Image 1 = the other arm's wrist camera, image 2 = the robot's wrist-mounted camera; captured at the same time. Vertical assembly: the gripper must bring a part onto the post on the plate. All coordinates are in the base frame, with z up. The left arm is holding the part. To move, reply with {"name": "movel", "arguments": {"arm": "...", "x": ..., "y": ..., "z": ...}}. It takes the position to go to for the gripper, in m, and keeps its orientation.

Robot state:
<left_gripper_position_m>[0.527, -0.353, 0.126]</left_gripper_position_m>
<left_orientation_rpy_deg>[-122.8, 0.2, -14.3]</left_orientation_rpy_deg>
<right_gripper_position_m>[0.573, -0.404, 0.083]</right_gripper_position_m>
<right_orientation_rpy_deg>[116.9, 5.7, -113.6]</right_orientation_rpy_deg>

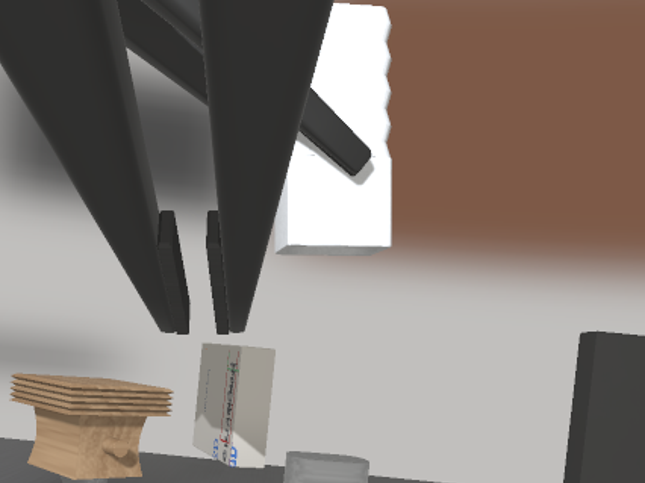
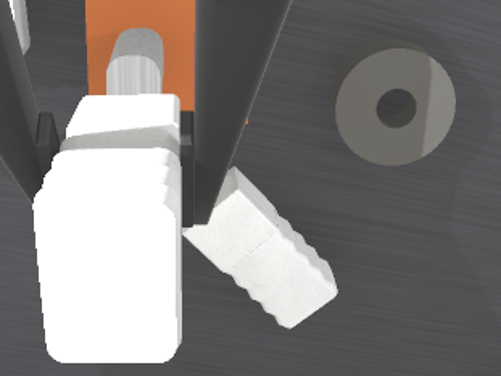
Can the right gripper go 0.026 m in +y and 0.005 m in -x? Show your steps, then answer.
Now at [0.573, -0.404, 0.083]
Move by [-0.005, 0.026, 0.000]
x: 0.573 - 0.005 = 0.568
y: -0.404 + 0.026 = -0.378
z: 0.083 + 0.000 = 0.083
Answer: {"name": "movel", "arguments": {"arm": "right", "x": 0.568, "y": -0.378, "z": 0.083}}
